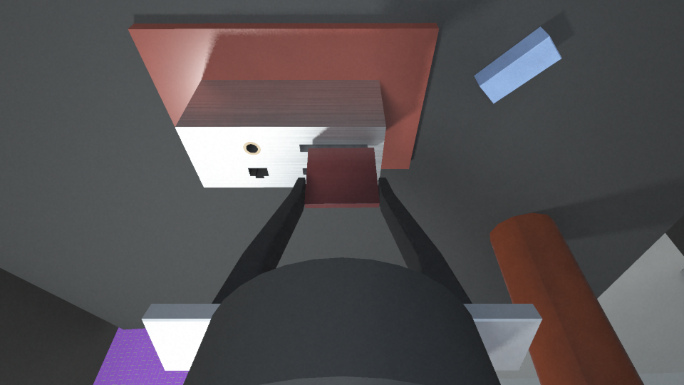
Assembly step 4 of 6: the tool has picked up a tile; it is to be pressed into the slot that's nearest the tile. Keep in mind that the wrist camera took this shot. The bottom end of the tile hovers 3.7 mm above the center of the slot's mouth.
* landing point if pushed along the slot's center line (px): [341, 145]
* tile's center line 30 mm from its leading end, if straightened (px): [341, 187]
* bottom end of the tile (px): [341, 150]
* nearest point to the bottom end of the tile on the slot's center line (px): [333, 152]
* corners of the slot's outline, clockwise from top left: [299, 144], [367, 144], [367, 152], [300, 152]
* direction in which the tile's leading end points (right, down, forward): [-0.01, -0.80, 0.59]
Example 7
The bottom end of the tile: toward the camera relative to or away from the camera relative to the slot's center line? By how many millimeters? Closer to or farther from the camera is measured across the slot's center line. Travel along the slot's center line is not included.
toward, 2.2 mm
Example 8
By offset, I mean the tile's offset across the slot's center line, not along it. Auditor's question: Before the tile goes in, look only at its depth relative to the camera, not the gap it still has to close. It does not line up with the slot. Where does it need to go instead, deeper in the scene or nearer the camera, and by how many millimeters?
Deeper in the scene, 2.2 mm
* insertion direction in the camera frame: [0.00, -0.75, 0.66]
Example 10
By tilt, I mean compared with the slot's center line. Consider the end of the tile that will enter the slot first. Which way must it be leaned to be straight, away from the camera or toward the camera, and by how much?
Away from the camera, 4.9°
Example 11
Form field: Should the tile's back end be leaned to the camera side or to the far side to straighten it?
The back end should be leaned 4.9° to the camera side.
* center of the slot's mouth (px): [333, 148]
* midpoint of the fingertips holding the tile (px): [341, 186]
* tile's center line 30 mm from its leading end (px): [341, 190]
